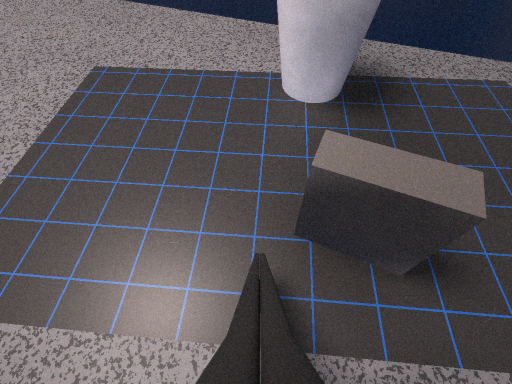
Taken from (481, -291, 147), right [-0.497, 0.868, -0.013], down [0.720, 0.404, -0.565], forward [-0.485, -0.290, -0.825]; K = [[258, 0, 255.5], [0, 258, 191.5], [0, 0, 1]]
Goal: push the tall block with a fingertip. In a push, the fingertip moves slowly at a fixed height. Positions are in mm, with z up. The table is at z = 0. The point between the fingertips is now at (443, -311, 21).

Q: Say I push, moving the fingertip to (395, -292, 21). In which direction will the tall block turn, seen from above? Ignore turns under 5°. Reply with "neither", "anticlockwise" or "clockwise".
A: clockwise
